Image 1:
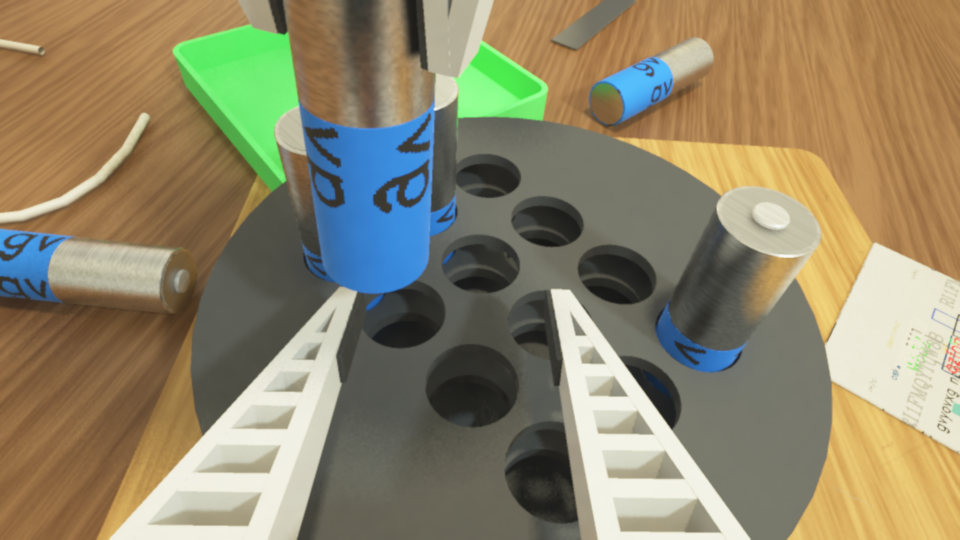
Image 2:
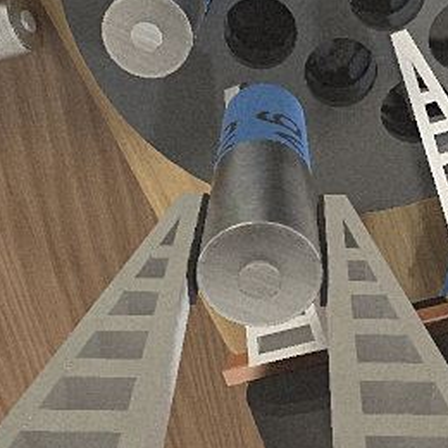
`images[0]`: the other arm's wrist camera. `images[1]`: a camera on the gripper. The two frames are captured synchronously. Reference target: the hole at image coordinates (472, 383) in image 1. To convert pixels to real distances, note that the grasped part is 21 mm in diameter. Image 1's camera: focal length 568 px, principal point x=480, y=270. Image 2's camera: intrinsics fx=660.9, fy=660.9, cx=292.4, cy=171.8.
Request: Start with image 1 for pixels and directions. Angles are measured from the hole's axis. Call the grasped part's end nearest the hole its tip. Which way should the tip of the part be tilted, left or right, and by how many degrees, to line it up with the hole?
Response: Right, 2 degrees

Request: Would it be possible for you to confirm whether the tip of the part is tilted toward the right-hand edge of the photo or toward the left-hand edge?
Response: It is tilted toward the left-hand edge.
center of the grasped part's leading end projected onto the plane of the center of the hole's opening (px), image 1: x=387, y=351
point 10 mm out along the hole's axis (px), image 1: x=474, y=361
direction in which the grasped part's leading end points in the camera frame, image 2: [-0.03, -0.44, 0.90]
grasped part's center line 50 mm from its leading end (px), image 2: x=261, y=217
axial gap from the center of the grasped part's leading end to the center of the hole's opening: 35.4 mm
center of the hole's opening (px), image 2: x=340, y=73

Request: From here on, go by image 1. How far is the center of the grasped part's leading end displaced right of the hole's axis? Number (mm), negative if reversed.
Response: -20.3
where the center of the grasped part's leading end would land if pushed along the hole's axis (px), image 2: x=267, y=73
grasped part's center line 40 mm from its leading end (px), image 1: x=366, y=67

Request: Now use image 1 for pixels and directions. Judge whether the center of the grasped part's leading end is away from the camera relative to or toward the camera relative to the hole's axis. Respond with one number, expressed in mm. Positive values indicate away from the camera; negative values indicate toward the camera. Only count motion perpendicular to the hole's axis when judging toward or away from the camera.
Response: +9.7

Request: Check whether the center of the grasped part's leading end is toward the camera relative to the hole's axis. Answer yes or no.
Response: no

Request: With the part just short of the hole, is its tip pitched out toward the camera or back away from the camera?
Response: Out toward the camera

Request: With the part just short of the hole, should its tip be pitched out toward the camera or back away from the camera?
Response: Back away from the camera
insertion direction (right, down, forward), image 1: [-0.06, 0.66, 0.75]
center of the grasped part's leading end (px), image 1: x=376, y=255
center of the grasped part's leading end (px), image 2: x=264, y=121
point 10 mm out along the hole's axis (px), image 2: x=343, y=85

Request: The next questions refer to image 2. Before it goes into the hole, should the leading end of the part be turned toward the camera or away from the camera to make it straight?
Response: toward

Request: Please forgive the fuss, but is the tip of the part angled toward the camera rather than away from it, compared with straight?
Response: No
